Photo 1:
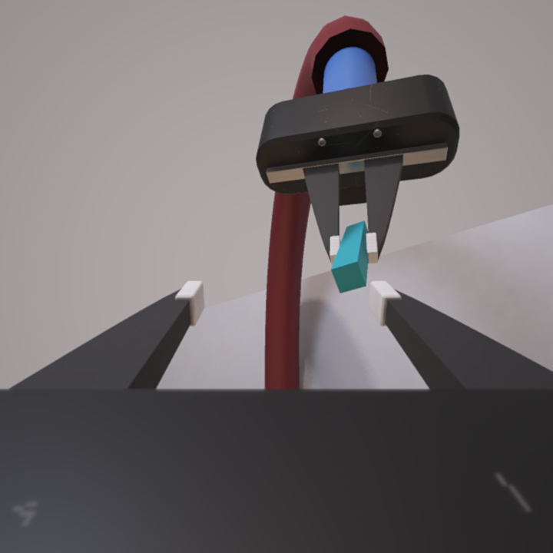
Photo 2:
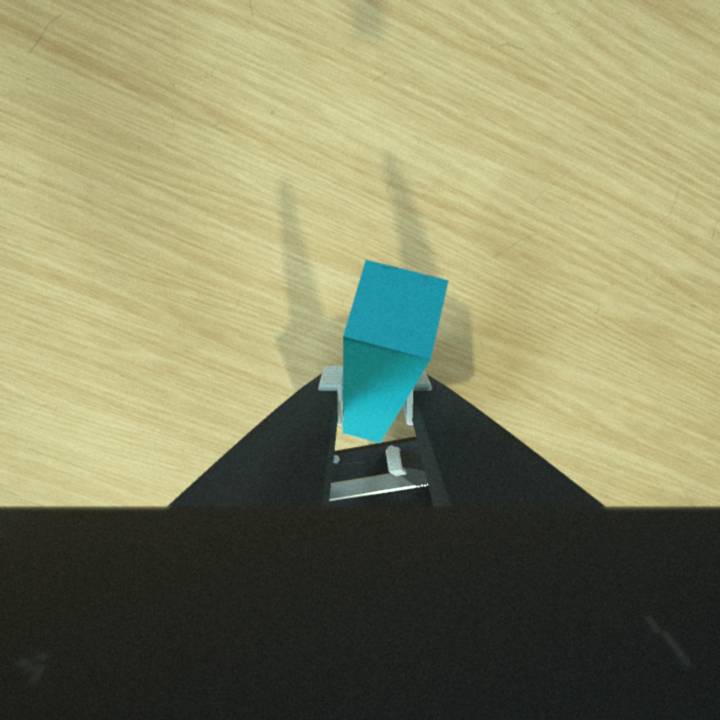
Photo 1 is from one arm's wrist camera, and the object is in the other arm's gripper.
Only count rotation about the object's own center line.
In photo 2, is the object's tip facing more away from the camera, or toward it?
Away
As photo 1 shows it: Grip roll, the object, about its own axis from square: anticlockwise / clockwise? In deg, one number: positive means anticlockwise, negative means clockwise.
15
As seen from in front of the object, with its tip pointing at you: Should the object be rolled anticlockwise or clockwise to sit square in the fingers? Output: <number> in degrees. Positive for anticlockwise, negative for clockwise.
-15
